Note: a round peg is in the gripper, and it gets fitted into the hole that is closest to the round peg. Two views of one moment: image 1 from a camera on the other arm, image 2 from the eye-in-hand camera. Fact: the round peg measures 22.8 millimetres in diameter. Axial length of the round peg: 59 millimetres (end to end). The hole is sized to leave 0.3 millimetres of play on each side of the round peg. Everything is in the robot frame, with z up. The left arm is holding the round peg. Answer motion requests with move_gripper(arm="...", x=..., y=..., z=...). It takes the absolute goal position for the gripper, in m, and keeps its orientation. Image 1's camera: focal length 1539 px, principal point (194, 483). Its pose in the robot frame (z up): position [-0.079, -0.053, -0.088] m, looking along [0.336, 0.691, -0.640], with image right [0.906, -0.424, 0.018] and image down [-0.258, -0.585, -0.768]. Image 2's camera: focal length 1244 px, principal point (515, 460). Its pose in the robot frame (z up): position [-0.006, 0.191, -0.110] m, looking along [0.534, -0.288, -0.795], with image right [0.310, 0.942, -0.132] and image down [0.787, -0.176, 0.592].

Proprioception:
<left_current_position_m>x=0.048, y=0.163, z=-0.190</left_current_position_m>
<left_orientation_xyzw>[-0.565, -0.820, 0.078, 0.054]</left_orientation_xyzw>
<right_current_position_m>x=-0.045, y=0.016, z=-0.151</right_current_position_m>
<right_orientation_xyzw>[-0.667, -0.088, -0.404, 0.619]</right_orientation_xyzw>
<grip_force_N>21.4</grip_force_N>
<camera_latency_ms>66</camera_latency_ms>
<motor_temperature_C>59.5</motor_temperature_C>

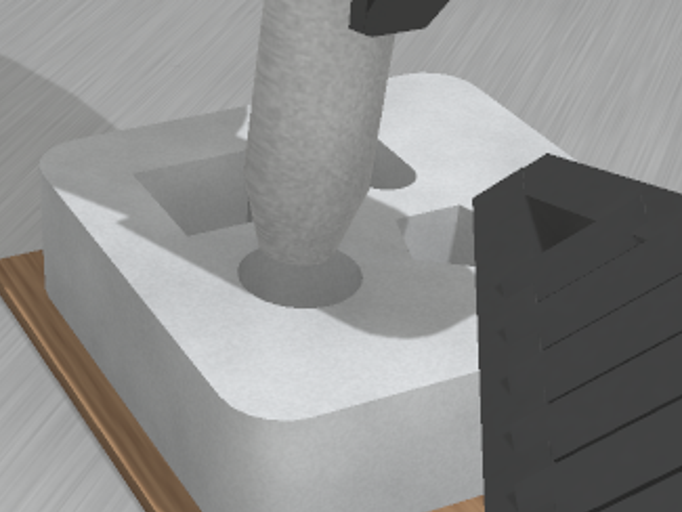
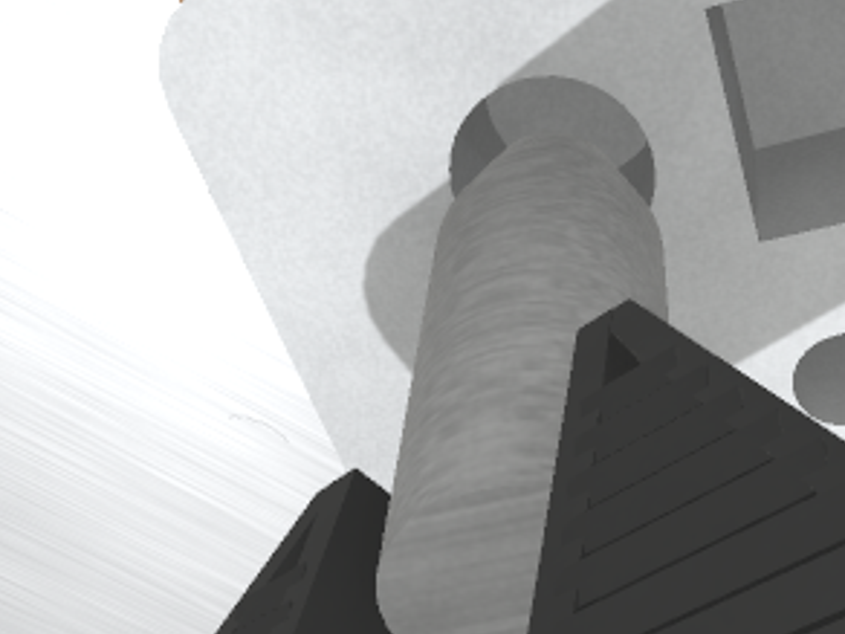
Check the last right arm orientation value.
[-0.667, -0.088, -0.404, 0.619]
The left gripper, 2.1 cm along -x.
move_gripper(arm="left", x=0.027, y=0.163, z=-0.190)
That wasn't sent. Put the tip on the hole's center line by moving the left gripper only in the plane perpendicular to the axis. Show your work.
Now at x=0.048, y=0.163, z=-0.190
Move by x=0.001, y=-0.001, z=0.000
x: 0.048 + 0.001 = 0.049
y: 0.163 - 0.001 = 0.162
z: -0.190 + 0.000 = -0.190
So: move_gripper(arm="left", x=0.049, y=0.162, z=-0.190)
